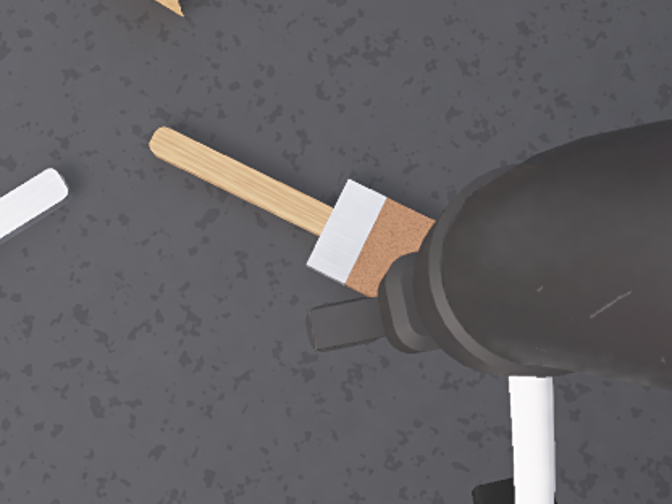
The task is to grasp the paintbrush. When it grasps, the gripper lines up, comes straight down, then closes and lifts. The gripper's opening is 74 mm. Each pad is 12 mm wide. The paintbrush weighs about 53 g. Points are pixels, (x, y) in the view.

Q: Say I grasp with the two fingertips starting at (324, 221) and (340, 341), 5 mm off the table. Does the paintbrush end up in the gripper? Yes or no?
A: No
